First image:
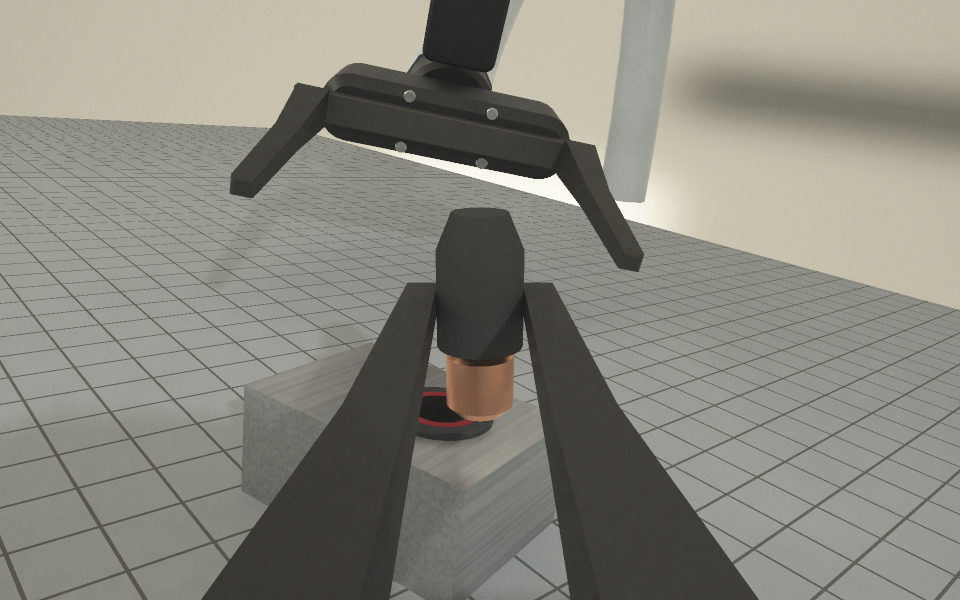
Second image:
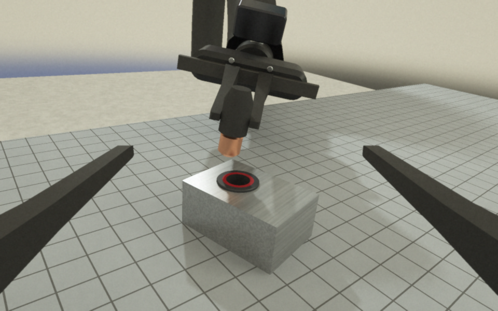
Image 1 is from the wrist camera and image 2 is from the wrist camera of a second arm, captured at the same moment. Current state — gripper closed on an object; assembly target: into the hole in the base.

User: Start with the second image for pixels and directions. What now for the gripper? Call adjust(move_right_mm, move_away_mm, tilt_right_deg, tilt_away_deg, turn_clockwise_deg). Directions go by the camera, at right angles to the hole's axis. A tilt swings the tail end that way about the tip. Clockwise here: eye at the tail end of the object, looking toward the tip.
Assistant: adjust(6.7, -16.3, -7, 1, 0)
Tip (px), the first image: [480, 410]
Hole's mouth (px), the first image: [440, 408]
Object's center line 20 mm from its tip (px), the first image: [480, 314]
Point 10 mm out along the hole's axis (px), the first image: [445, 366]
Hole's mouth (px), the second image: [238, 179]
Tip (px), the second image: [228, 153]
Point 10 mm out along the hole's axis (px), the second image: [239, 163]
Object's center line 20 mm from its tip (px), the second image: [234, 122]
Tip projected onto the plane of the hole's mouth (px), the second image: [227, 166]
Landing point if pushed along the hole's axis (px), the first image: [475, 447]
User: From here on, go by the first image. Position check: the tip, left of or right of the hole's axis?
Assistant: Right
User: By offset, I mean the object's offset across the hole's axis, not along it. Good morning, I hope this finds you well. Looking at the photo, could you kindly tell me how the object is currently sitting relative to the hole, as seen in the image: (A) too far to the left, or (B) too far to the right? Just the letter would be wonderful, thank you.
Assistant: B
